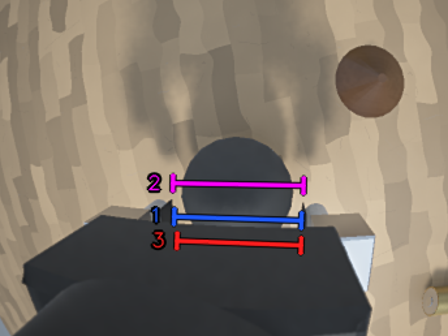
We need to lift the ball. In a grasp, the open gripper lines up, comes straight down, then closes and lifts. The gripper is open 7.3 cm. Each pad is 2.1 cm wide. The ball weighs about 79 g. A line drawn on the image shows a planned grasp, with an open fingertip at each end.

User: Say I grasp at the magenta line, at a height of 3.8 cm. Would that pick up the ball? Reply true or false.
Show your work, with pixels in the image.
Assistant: Open fingertips: [172, 183] and [303, 185]
Way in: clear.
The fingers overlap it by 2.5 cm from their tips.
Width at the pads: 6.1 cm
Once gripped, the pads press on it about 10° from head-on.
Weight: about 79 g
Center of mass: [237, 192], 0.6 cm horizontally from the middle of where it's gripped
The pads can hold that.
Answer: true
